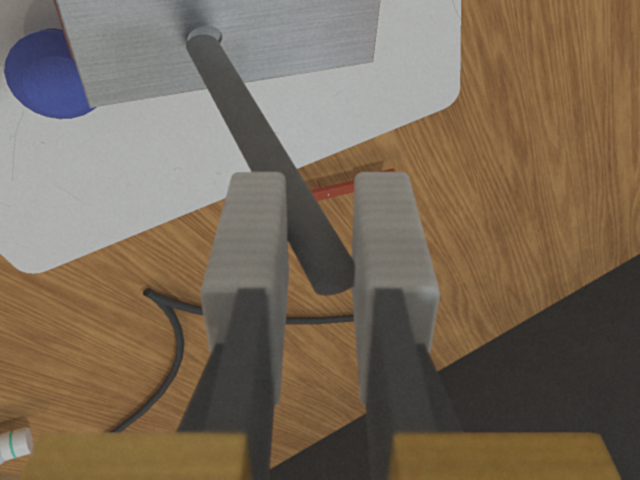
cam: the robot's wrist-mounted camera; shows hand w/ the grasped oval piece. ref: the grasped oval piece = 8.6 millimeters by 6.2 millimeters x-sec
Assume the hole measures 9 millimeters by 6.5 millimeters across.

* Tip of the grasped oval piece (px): (202, 46)
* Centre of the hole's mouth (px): (205, 38)
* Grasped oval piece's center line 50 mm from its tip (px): (271, 165)
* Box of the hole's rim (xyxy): [187, 25, 222, 50]
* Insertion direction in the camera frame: [-0.35, -0.70, 0.63]
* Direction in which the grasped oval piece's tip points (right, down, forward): [-0.40, -0.68, 0.61]
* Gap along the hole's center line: 3 mm
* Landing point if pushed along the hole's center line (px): (200, 41)
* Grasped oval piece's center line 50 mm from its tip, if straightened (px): (257, 169)
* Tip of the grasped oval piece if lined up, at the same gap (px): (207, 43)

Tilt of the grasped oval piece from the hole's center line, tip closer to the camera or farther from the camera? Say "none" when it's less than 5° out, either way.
none

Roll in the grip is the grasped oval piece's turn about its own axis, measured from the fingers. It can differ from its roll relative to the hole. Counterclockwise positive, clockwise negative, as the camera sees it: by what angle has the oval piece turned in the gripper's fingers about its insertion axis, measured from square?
-12.2°

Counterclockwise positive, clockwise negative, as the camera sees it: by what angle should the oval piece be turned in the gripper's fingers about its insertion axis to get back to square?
12.2°

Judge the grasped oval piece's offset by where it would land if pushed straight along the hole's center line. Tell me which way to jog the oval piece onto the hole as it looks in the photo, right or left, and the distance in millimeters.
Right, 1 millimeter

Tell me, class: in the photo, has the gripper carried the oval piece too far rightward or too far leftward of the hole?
It has carried it too far leftward.

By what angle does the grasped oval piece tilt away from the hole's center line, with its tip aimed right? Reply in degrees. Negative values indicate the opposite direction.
-3.1

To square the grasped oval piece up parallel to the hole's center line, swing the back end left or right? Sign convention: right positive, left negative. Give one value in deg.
-3.1

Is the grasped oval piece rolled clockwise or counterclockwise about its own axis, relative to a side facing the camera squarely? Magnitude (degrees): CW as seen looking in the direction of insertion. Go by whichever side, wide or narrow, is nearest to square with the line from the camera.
Clockwise, 31.1°

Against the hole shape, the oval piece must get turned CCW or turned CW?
CCW
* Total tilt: 3.2°
